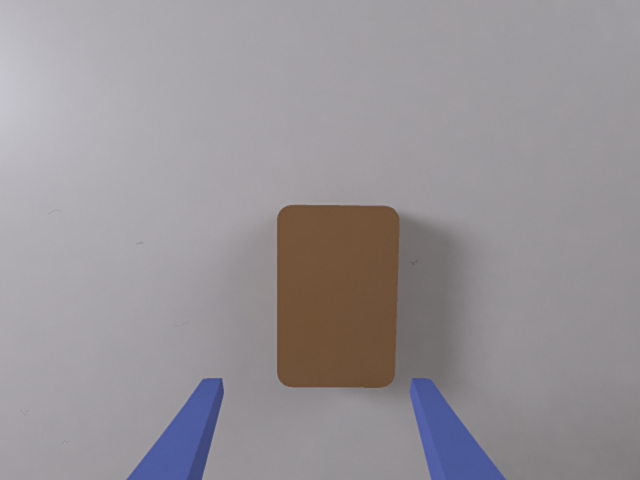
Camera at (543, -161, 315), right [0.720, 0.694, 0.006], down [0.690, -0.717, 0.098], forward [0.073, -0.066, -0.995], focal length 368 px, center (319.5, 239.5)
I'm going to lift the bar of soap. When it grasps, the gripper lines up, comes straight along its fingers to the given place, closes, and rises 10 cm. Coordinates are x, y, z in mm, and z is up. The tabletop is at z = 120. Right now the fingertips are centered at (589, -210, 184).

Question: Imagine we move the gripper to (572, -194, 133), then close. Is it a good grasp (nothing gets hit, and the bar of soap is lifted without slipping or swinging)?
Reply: No.

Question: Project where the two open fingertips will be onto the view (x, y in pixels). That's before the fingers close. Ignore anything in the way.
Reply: (244, 290) and (383, 290)

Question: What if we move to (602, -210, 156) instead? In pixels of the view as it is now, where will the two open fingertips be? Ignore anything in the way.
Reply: (259, 372) and (414, 373)

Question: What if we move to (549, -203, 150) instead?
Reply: (186, 279) and (340, 280)
